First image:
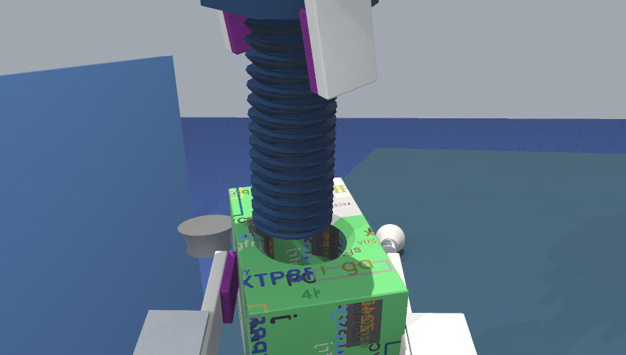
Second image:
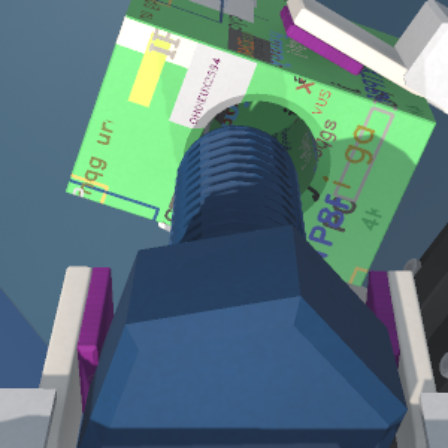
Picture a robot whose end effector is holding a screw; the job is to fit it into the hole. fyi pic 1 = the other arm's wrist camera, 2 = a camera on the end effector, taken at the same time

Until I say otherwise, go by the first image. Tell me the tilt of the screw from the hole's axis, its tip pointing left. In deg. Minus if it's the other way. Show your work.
Tip at (292, 218)
30 mm back along its center line: (292, 100)
If it were straight, that would be at (289, 99)
The difference has a component of 2.8 px right
At about 4.61 px/mm, that's 2.8 / 4.61 = 0.6 mm
Its rear end leans asin(0.6 / 30) = 1° that way, so its tip points left
Final answer: 1

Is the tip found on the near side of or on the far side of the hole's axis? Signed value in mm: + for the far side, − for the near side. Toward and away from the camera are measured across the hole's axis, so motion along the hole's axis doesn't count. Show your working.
The first image: tip at (292, 218), hole at (304, 234)
The second image: tip at (236, 178), hole at (256, 162)
Let g be the gap along the axis, d the offset away from the first image's camera, and s the offset to the right in the first image
s ≈ -2.8 mm
In the first image it looks 3.8 mm out along the axis: 0.84 g + 0.54 d + 0.01 s = 3.8
In the second image it looks -3.3 mm across the axis (right is positive): -0.85 d + 0.52 s = -3.3
Solving: g = 3.2 mm, d = 2.2 mm
Final answer: 2.2

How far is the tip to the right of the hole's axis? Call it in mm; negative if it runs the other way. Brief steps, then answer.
Tip at (292, 218), hole at (304, 234)
Gap along the axis ≈ 3.2 mm
Pushed straight in, it lands at (292, 230)
Its miss has a component of 11.7 px left
Scale that way ≈ 4.11 px/mm
Offset = 11.7 / 4.11 = 2.8 mm
Final answer: -2.8
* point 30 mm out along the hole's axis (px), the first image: (303, 117)
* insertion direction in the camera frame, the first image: [0.00, 0.89, 0.45]
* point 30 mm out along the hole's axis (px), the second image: (258, 251)
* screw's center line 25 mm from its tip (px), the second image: (237, 251)
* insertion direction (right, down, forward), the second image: [-0.01, -0.35, 0.94]
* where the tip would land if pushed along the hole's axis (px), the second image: (237, 170)

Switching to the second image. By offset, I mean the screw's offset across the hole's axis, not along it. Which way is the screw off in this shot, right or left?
It's off to the left.

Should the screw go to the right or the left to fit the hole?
It should go to the right.

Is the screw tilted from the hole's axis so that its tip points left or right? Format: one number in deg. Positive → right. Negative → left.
-1
